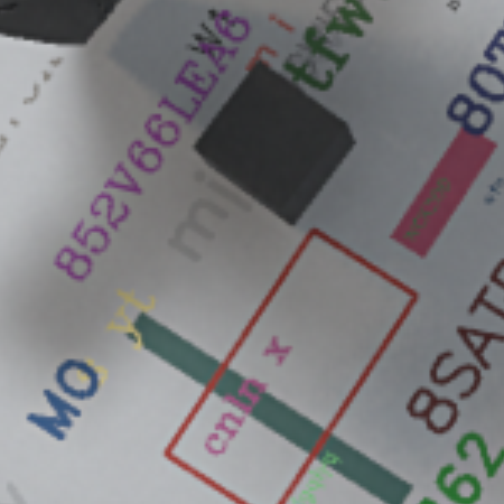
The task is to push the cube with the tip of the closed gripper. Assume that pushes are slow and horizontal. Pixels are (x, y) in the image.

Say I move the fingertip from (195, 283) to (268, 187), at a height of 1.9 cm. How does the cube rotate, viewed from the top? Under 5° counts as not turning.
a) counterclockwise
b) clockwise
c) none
a

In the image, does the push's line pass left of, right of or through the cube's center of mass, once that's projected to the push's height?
Right of it
